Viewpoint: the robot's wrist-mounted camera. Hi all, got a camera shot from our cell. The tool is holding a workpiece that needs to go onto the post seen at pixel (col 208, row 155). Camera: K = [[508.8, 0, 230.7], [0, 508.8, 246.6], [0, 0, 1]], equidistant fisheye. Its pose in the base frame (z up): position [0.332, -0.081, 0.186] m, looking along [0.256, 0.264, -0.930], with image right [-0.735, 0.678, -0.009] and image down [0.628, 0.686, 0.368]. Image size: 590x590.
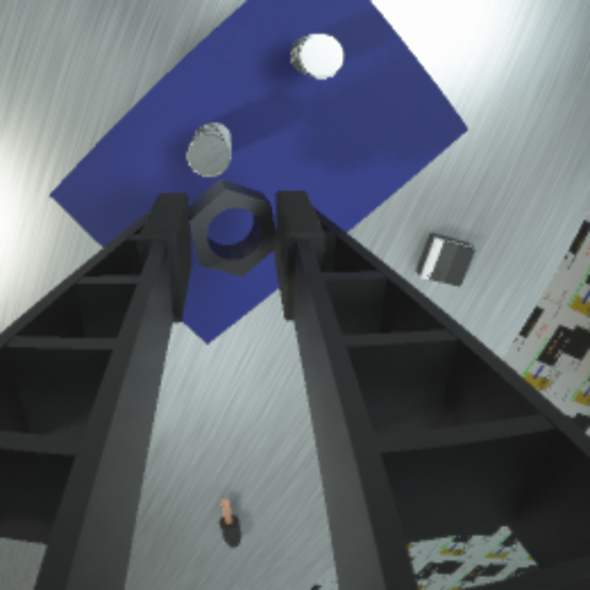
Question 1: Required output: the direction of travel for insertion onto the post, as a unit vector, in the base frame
[0.00, 0.00, -1.00]
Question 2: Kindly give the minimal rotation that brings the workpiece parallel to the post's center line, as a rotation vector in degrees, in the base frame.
[6, 7, 0]
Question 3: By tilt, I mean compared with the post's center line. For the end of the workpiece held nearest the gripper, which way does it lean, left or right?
right
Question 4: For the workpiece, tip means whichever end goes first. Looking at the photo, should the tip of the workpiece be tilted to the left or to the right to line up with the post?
To the right.
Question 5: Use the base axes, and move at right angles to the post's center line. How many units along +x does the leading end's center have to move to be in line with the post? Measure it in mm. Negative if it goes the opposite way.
-5.7
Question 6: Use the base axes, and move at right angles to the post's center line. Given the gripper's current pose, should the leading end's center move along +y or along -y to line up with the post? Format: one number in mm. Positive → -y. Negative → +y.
13.9
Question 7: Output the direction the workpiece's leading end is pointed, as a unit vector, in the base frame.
[0.12, -0.11, -0.99]
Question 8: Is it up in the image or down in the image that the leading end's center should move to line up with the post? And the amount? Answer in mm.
up, 14.1 mm
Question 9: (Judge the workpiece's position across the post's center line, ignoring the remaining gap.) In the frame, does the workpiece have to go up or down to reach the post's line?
It has to go up in the frame.
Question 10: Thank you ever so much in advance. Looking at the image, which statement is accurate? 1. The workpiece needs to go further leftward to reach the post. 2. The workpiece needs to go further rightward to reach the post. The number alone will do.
1
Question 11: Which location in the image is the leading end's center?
(228, 220)
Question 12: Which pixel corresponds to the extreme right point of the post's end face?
(230, 155)
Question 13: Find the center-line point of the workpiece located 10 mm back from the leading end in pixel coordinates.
(234, 234)
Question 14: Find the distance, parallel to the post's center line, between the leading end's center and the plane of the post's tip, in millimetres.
Can't tell exactly from nearly end-on: about 3 to 17 mm. A look from the side would help.
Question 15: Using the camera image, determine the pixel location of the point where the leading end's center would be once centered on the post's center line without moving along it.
(206, 165)
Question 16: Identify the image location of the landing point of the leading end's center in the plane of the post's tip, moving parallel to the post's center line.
(228, 206)
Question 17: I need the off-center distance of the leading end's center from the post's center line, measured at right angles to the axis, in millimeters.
15.0 mm
